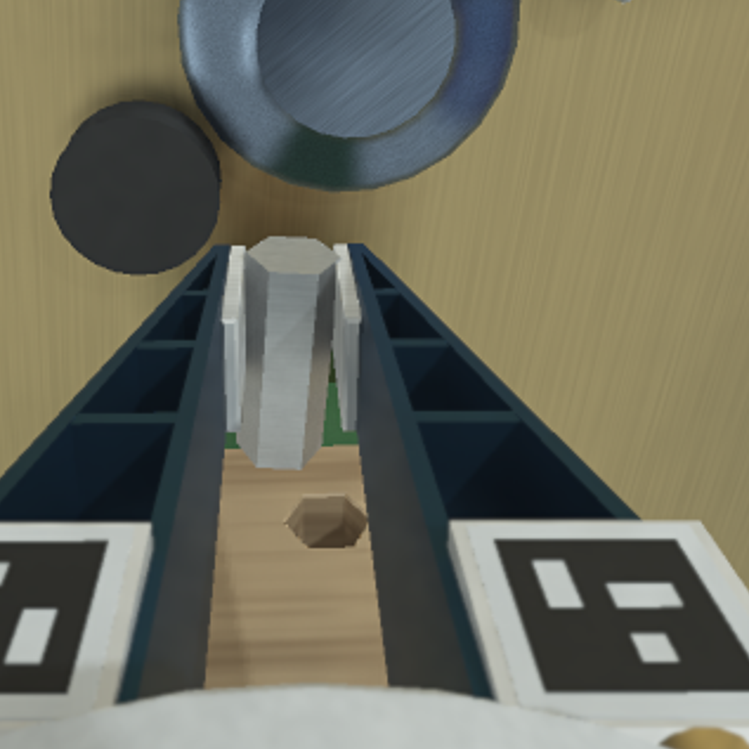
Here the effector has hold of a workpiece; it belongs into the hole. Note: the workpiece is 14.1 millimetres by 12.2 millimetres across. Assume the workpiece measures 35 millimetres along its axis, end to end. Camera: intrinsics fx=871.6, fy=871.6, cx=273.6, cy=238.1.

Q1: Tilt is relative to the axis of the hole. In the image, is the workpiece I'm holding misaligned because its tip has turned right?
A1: No

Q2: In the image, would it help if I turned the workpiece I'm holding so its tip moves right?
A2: Yes

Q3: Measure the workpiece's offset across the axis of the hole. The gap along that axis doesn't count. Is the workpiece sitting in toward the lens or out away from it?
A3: in

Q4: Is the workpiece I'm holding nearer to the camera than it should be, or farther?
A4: It's nearer than it should be.

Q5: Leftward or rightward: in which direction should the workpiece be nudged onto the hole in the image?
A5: Rightward
